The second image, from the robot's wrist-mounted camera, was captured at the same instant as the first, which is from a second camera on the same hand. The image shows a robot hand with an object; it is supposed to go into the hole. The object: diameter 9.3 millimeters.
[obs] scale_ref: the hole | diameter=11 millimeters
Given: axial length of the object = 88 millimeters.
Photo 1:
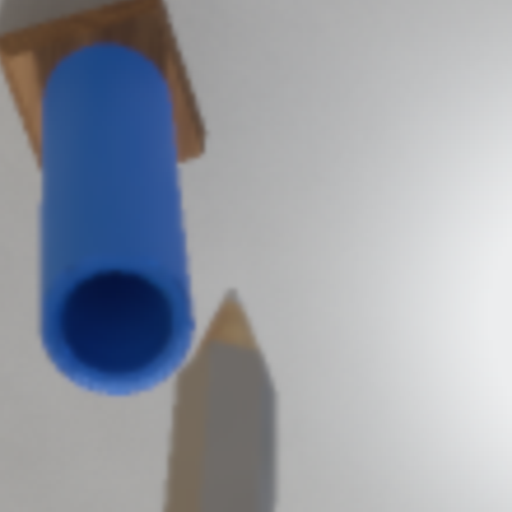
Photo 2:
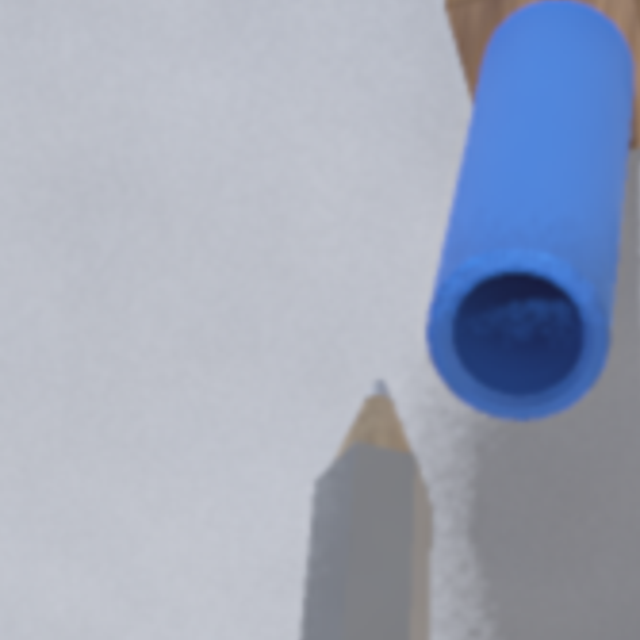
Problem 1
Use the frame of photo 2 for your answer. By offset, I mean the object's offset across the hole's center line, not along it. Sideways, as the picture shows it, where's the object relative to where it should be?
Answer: Too far left
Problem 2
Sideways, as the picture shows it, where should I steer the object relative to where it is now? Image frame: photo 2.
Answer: Further right
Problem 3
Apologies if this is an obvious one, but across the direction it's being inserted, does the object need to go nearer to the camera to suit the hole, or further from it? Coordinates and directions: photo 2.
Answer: nearer
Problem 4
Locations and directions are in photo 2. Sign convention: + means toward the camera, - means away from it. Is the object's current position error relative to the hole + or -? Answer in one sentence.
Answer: The error is -.
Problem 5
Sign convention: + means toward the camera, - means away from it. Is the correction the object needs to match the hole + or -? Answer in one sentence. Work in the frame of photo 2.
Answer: The correction is +.
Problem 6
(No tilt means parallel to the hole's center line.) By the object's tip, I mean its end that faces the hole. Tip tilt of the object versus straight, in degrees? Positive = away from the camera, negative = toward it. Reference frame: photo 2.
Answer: +2°
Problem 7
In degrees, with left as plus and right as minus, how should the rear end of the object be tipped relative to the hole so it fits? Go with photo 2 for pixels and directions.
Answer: +5°
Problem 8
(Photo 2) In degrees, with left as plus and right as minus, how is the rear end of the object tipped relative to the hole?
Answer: -5°
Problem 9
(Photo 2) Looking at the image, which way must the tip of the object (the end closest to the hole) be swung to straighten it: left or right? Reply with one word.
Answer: right
